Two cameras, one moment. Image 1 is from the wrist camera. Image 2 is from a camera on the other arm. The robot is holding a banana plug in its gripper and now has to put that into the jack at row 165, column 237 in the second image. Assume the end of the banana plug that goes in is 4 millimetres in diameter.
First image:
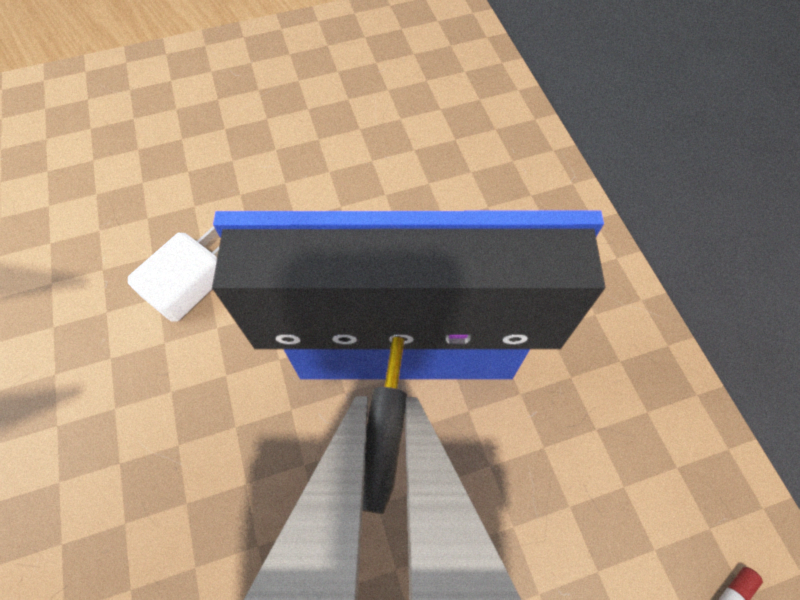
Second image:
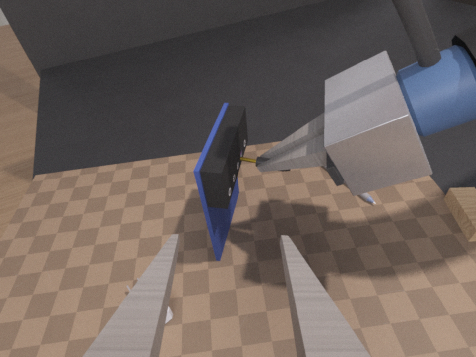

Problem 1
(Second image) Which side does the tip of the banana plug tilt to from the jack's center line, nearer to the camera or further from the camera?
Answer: further
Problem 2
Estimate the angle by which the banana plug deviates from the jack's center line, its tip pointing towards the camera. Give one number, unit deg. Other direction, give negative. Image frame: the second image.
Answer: -5.4
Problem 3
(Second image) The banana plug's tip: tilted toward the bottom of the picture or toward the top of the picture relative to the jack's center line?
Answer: up
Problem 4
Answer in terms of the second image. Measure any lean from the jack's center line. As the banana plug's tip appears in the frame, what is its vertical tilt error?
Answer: Tip tilted up
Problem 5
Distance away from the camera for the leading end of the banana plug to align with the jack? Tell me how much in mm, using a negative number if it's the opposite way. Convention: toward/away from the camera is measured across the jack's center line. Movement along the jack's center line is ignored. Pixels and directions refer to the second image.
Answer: 8
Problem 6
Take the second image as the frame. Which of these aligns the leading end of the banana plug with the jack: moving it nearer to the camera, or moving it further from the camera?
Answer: further
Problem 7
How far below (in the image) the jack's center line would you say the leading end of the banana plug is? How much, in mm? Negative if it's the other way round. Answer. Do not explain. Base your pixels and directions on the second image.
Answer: -8
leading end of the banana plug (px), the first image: x=398, y=337
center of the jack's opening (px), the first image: x=401, y=339
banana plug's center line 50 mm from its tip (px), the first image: x=372, y=503
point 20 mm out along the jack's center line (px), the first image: x=401, y=396
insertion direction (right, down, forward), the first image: [0.00, -0.90, 0.44]
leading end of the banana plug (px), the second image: x=240, y=158
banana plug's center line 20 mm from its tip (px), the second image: x=259, y=161
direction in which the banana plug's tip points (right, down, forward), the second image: [-0.94, -0.19, 0.29]
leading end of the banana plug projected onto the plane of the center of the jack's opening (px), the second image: x=236, y=158
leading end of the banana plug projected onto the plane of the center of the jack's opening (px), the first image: x=398, y=326
